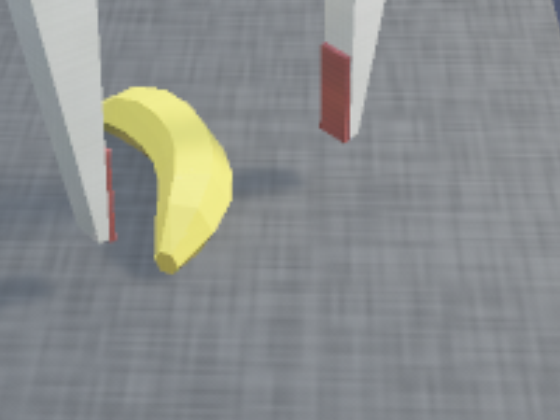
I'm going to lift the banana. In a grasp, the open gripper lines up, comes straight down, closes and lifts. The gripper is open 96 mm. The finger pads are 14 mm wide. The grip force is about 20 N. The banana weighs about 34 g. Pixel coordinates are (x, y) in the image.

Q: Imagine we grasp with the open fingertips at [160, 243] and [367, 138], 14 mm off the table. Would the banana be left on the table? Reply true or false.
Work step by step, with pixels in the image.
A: Way in: clear.
The fingers overlap it by 5 mm from their tips.
They meet a corner or a slope.
That's too steep for friction to hold.
Answer: true
